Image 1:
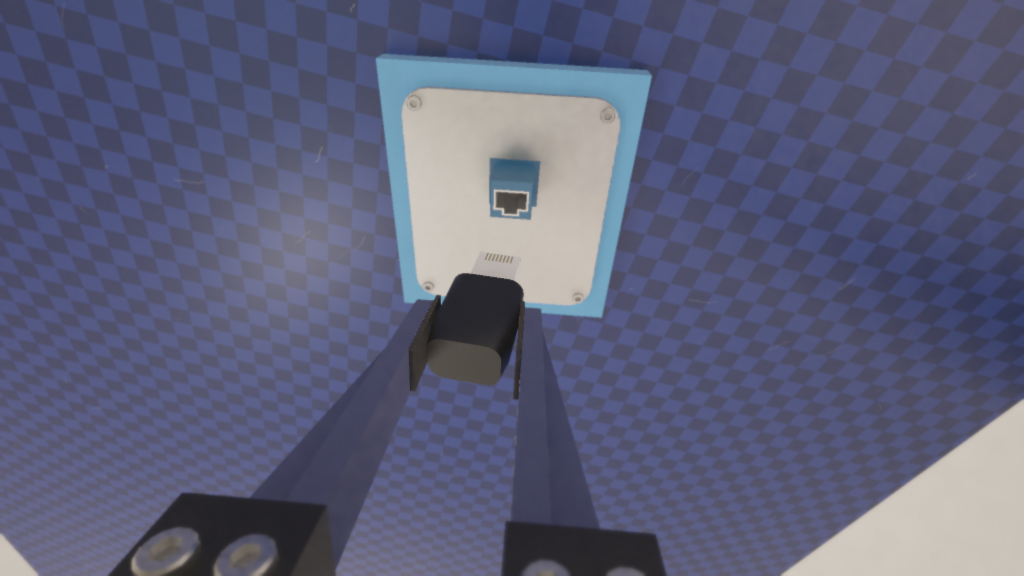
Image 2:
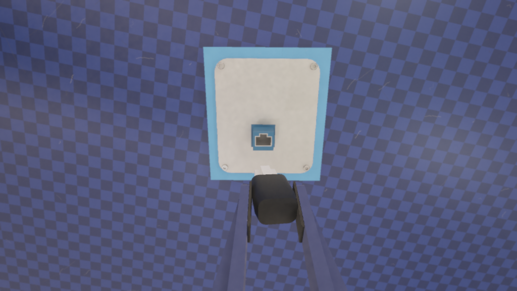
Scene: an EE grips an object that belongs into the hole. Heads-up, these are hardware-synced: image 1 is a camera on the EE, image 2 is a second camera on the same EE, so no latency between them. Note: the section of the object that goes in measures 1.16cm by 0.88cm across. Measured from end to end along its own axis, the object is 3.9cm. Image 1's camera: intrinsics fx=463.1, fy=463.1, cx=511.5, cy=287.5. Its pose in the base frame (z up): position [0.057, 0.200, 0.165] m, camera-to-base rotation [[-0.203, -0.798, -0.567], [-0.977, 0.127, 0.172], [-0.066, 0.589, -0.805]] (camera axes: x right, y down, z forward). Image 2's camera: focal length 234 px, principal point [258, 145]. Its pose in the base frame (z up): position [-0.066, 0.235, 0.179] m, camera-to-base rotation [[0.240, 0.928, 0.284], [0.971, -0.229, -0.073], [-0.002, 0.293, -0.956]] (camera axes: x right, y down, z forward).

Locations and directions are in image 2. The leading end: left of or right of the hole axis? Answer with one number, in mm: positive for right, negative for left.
-0.5

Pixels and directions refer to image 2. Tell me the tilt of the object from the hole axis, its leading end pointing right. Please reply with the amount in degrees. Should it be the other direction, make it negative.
-7

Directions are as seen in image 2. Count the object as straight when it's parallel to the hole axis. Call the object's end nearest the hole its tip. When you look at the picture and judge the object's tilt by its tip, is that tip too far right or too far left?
The tip is too far left.

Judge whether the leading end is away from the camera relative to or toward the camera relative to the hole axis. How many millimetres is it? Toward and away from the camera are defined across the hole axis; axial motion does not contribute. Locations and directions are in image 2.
away, 5.1 mm

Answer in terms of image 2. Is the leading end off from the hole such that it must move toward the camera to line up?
yes
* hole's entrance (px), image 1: [511, 200]
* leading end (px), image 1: [500, 263]
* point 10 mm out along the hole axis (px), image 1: [509, 212]
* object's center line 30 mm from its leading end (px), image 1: [474, 334]
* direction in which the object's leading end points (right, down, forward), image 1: [0.18, -0.59, 0.79]
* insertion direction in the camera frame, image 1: [0.07, -0.59, 0.81]
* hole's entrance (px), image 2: [263, 141]
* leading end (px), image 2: [264, 174]
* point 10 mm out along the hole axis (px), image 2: [263, 145]
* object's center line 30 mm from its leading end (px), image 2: [273, 200]
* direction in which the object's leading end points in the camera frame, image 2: [-0.12, -0.27, 0.95]
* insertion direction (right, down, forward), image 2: [0.00, -0.29, 0.96]
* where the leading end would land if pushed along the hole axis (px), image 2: [263, 147]
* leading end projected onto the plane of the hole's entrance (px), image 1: [512, 188]

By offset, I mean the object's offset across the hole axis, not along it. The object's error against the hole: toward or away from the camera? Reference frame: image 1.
Toward

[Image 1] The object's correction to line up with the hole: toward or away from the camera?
Away
